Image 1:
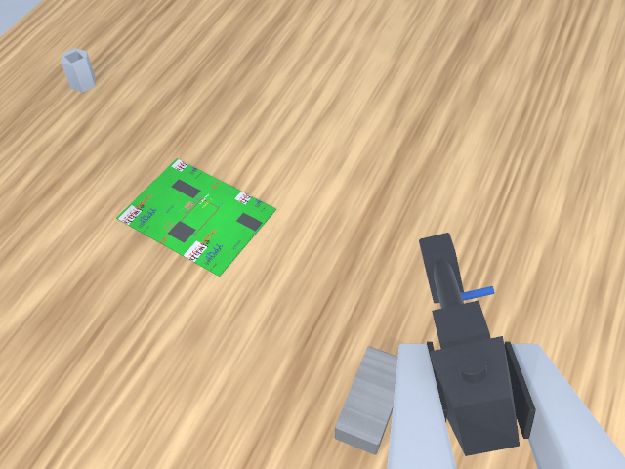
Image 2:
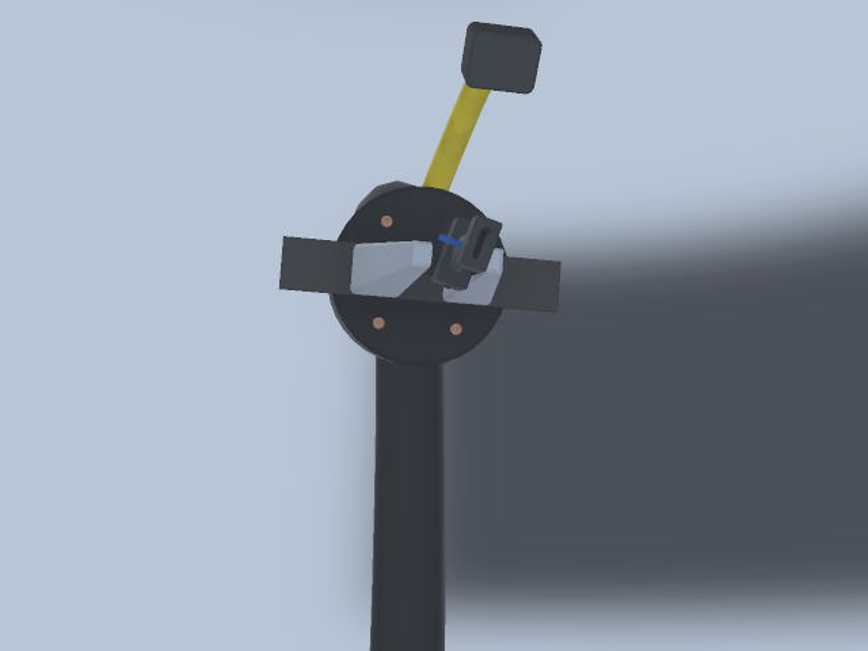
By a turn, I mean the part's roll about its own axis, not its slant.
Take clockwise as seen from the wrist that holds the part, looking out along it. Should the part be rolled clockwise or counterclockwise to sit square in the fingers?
clockwise

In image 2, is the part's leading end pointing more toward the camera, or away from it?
toward

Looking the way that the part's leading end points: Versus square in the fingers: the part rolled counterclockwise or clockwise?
counterclockwise

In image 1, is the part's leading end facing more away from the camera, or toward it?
away
